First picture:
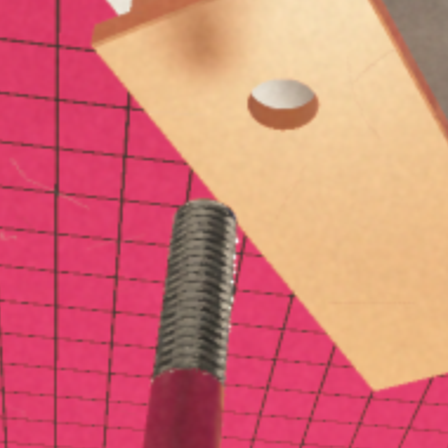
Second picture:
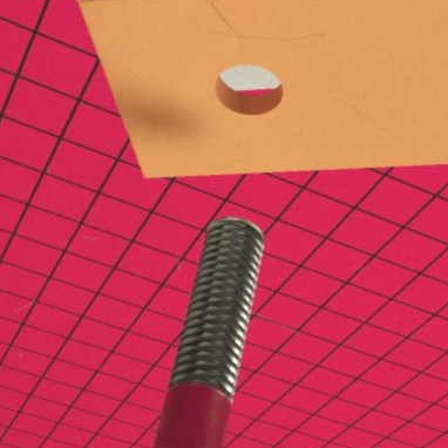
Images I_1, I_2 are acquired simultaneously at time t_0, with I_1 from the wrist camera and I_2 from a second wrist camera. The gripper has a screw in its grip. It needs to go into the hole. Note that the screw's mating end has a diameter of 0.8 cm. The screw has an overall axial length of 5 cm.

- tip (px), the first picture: (205, 219)
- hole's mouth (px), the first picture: (283, 104)
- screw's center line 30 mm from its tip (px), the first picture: (183, 430)
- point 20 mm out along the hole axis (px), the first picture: (280, 223)
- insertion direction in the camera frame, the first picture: [0.01, -0.74, 0.67]
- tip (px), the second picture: (236, 234)
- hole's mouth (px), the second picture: (248, 90)
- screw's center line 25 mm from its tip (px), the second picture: (199, 399)
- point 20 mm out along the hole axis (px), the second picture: (234, 203)
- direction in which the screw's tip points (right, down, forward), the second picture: [0.15, -0.77, 0.62]
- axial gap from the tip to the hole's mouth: 17 mm
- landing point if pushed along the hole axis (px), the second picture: (248, 139)
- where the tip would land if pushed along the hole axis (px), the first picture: (214, 118)
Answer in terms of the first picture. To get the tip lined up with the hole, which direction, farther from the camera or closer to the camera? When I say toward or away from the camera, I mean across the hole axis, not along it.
closer
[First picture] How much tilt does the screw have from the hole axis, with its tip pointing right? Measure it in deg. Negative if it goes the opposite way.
1
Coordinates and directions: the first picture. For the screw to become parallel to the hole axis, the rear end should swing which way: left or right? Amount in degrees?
right, 1°
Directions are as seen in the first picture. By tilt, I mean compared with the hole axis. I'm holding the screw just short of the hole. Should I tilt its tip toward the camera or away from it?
Toward the camera.
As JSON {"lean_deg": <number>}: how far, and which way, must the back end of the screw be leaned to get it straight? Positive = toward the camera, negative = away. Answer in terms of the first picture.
{"lean_deg": -4}
